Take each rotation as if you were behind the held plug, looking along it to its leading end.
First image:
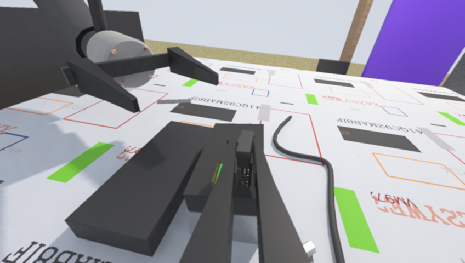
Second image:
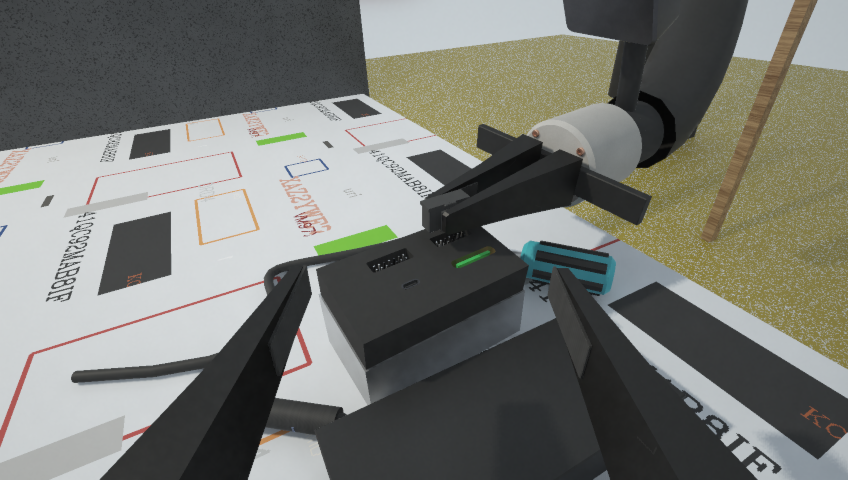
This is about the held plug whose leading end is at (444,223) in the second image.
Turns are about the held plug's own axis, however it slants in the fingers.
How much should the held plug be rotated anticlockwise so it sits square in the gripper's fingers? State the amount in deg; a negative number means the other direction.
7.5
